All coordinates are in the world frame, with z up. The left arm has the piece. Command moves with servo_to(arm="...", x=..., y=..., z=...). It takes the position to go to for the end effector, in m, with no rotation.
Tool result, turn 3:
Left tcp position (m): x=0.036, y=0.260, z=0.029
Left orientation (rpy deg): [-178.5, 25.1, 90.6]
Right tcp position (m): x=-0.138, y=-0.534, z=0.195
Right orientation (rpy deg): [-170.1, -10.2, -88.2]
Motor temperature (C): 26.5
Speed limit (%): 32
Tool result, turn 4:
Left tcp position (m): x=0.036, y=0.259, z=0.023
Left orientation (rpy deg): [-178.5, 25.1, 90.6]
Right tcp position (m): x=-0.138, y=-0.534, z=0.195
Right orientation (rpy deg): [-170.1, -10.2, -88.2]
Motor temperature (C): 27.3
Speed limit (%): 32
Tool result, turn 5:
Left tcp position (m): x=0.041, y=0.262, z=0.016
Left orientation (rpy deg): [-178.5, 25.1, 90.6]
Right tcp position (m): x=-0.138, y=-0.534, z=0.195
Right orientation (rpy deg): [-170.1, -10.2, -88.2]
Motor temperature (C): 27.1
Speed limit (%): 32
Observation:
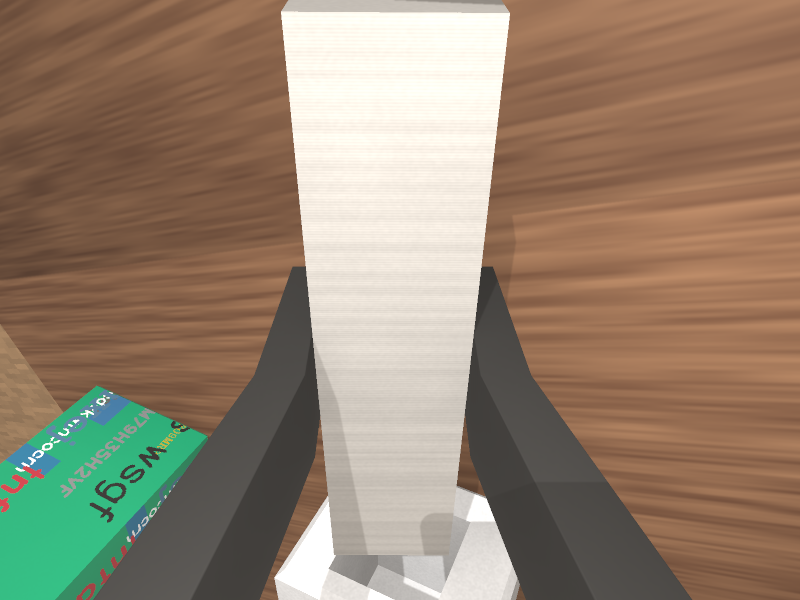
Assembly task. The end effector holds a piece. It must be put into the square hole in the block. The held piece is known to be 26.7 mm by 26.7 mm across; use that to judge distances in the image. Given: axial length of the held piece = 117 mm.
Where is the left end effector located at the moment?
x=0.041, y=0.262, z=0.016
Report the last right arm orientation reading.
[-170.1, -10.2, -88.2]
